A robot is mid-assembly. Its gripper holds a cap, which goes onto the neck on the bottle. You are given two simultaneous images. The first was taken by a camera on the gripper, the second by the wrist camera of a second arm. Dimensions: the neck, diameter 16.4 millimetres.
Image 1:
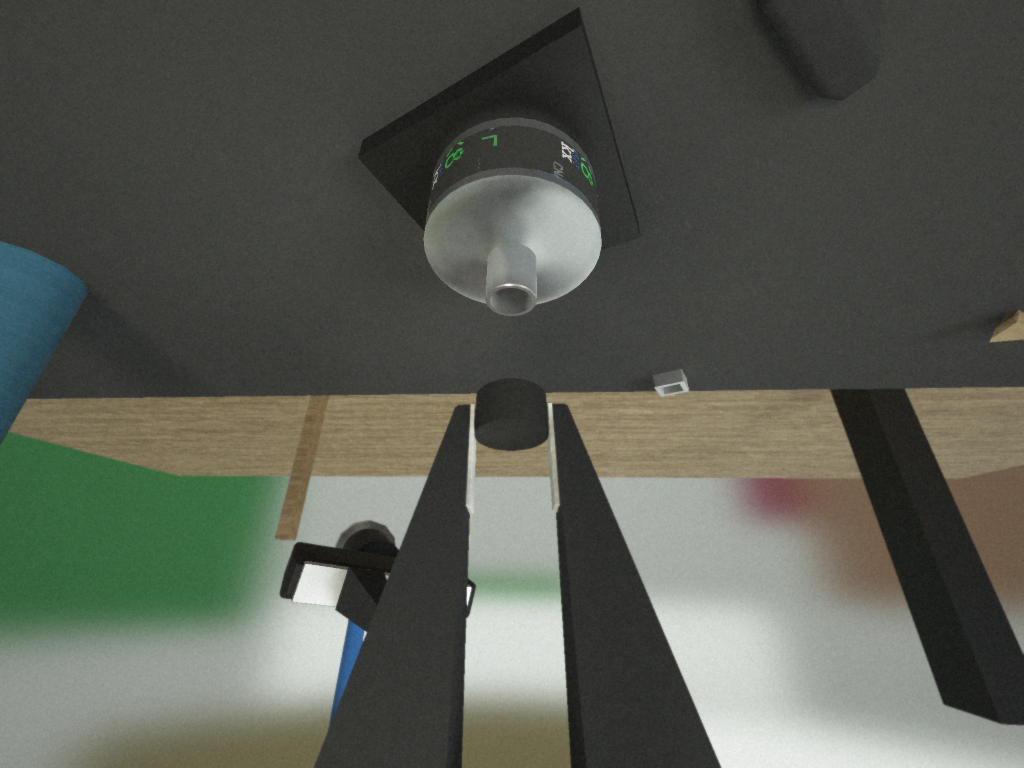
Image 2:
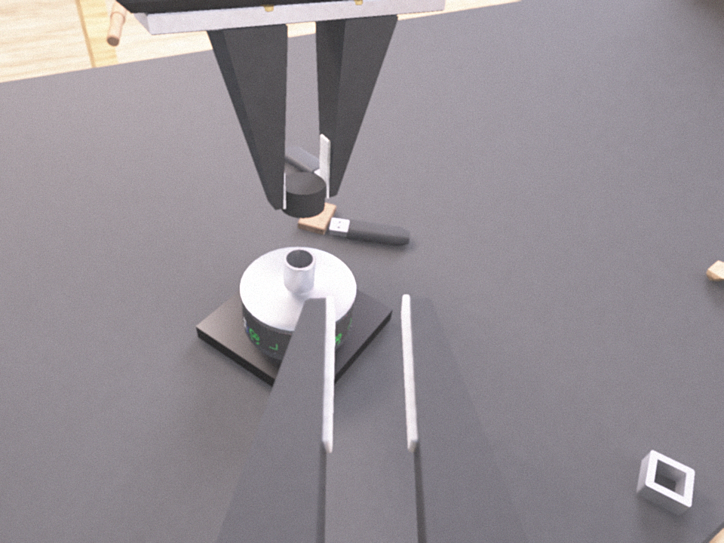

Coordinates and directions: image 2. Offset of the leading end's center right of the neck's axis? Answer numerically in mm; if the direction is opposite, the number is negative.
0.7
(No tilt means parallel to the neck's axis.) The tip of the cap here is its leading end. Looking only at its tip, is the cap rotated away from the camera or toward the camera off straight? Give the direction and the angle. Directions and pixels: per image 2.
Toward the camera, 7°
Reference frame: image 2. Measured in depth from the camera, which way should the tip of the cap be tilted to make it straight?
Away from the camera
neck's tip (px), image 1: (511, 301)
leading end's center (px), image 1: (511, 397)
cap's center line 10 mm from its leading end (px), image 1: (511, 428)
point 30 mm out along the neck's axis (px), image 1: (509, 387)
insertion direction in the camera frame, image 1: [0.02, -0.91, 0.42]
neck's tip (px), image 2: (299, 258)
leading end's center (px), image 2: (302, 207)
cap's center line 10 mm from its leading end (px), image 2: (302, 187)
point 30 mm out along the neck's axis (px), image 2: (301, 211)
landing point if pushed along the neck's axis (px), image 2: (301, 259)
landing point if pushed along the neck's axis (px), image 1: (512, 302)
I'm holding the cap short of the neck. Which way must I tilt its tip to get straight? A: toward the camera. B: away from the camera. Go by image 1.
A
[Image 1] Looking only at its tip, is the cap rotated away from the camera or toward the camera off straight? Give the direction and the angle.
Away from the camera, 7°
